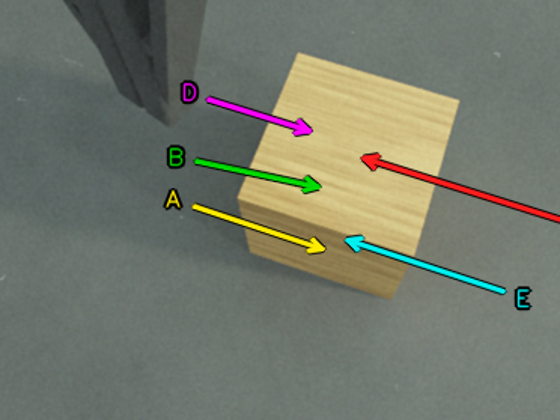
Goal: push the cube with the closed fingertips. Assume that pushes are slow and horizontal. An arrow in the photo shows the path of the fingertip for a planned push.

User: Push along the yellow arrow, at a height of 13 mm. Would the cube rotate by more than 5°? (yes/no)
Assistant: yes
